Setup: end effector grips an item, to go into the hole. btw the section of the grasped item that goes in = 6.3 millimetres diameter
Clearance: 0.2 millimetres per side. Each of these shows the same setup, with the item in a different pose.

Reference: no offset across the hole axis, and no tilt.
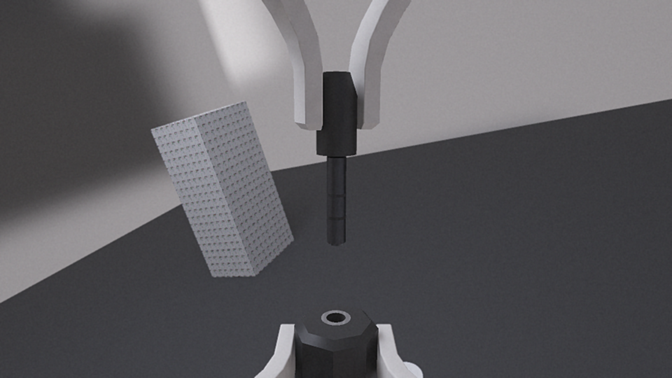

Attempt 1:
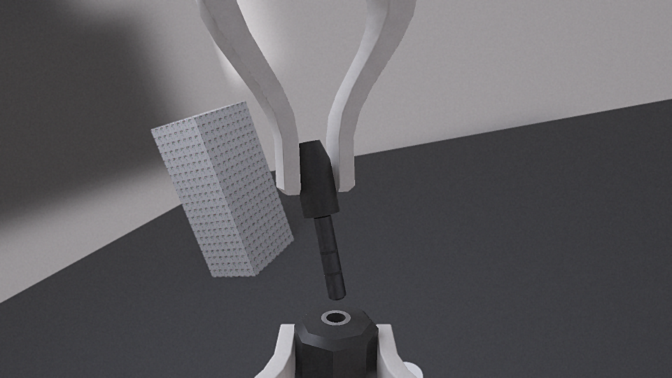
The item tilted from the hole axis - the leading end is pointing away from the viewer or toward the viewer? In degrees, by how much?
Toward, 8 degrees
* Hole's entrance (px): x=335, y=317

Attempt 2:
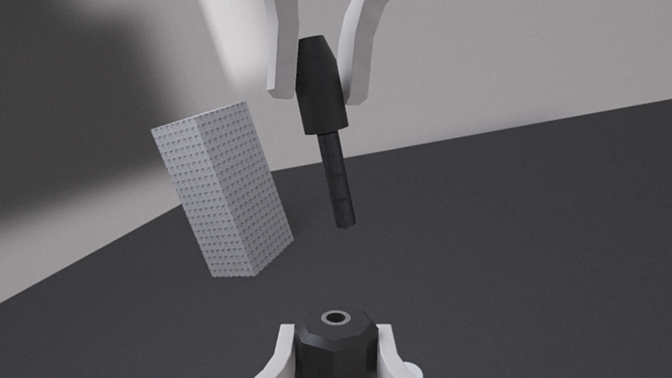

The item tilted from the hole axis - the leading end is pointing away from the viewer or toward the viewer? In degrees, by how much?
Away, 4 degrees
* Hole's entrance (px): x=335, y=317

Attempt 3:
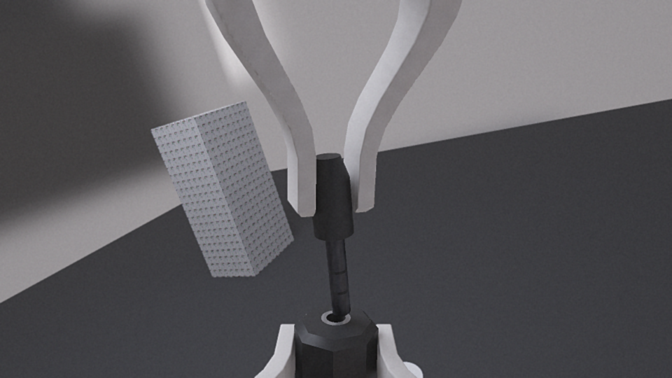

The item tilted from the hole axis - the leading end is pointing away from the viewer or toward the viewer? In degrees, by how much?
Away, 6 degrees
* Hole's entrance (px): x=335, y=317
